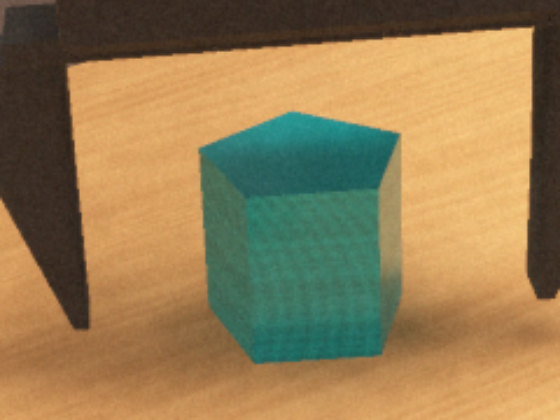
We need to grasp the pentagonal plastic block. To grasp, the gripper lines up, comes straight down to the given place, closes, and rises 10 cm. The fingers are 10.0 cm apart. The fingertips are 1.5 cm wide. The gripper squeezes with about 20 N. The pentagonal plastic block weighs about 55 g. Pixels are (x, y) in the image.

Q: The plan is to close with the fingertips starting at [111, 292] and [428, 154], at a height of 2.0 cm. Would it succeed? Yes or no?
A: Yes
